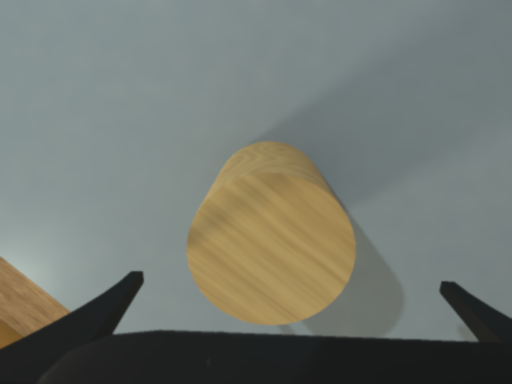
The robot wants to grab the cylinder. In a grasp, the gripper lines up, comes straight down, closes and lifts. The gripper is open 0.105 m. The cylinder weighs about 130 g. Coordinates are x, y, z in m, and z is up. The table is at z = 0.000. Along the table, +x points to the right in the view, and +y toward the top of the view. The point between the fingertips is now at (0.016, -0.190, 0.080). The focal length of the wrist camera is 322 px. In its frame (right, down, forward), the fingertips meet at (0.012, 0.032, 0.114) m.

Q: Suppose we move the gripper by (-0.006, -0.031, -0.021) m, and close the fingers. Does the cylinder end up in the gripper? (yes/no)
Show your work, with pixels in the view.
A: Open fingertips: (154, 309) and (389, 318)
Their height above the table: 0.059 m
Way in: clear.
Between the pads: nothing. They close 0.004 m to the side of it.
Answer: no

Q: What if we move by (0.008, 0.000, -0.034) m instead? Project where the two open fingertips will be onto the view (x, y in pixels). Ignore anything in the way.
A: (187, 235) and (418, 242)

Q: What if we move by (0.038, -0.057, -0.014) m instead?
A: (251, 371) and (489, 380)
